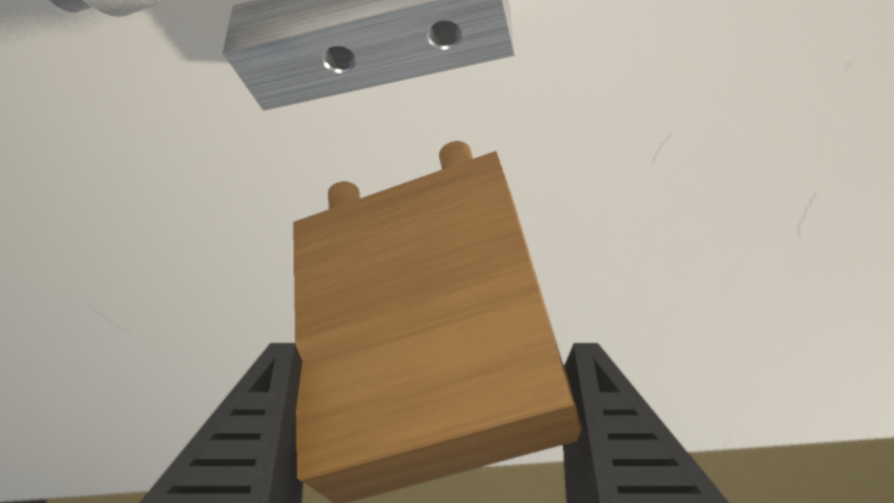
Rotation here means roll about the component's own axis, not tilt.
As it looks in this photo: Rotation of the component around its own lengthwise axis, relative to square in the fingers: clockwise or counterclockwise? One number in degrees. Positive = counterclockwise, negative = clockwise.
19
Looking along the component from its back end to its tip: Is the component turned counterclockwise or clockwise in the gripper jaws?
Counterclockwise
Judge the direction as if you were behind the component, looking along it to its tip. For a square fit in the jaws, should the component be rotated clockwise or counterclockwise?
Clockwise
